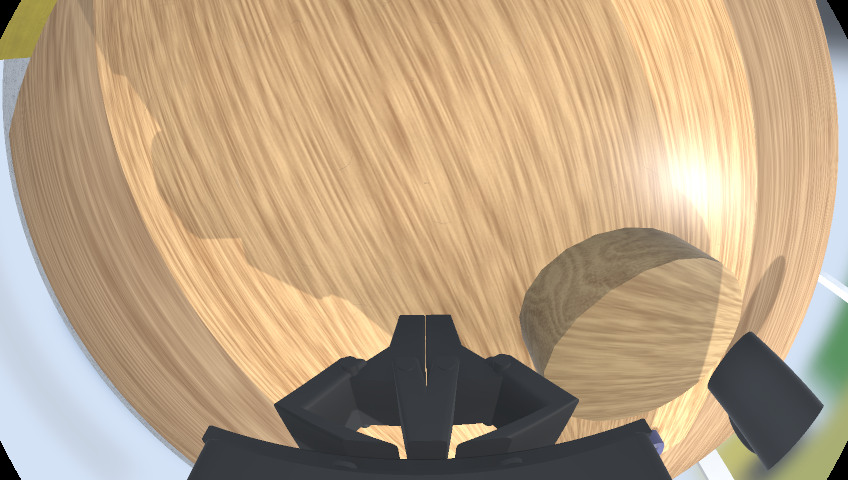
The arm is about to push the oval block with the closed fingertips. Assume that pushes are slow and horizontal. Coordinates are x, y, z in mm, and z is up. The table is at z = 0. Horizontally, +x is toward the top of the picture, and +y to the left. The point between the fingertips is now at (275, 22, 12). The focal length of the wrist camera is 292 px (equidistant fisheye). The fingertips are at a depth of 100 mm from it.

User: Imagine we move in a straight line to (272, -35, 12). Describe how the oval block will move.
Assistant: It slides along with almost no turn.
